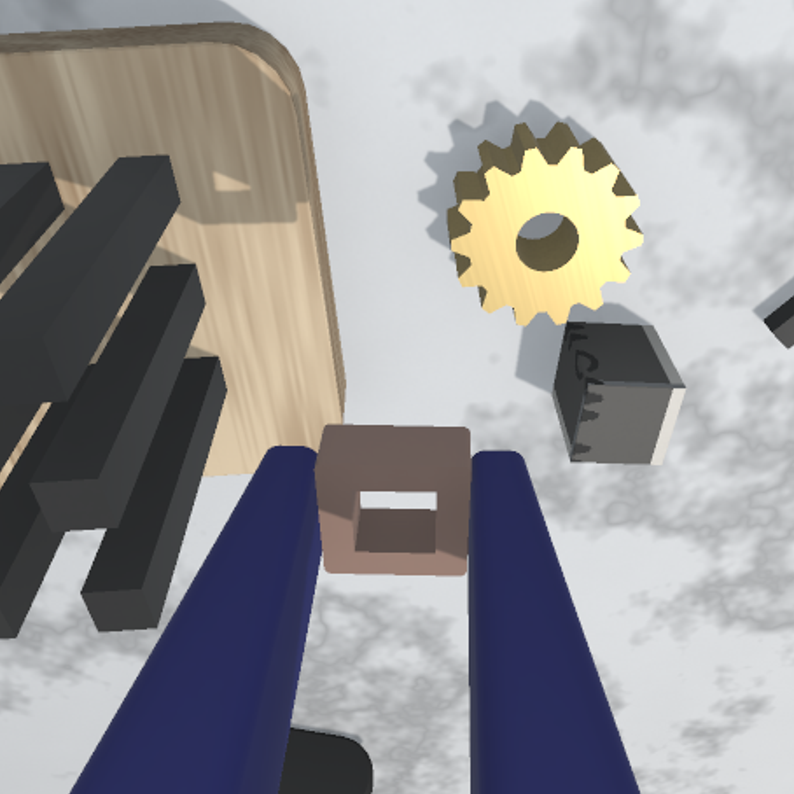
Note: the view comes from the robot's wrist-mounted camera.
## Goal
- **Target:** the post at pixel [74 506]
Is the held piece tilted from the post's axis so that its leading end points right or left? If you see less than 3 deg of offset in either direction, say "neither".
right
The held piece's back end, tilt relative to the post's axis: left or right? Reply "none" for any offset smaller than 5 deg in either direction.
none
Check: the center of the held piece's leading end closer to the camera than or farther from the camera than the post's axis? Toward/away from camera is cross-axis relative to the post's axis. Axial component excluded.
closer
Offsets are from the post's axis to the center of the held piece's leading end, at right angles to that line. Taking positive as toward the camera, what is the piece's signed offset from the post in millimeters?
+14 mm
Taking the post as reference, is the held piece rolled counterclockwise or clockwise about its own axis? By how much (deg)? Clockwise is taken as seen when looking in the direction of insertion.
clockwise, 3.4 deg
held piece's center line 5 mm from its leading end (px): (395, 513)
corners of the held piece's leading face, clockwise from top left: (323, 422), (470, 425), (465, 531), (332, 529)
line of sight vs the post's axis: 46.8 deg
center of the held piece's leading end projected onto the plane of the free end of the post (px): (398, 469)
